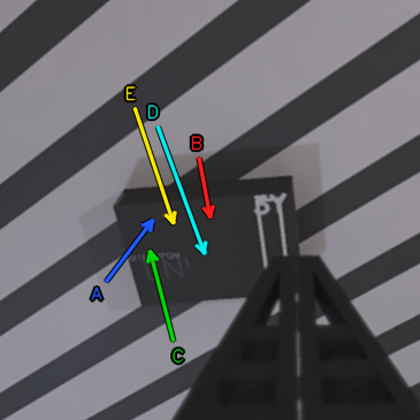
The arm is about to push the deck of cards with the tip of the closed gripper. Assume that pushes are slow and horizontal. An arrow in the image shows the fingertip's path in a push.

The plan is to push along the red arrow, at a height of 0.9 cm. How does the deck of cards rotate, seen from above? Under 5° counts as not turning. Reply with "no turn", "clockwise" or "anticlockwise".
no turn
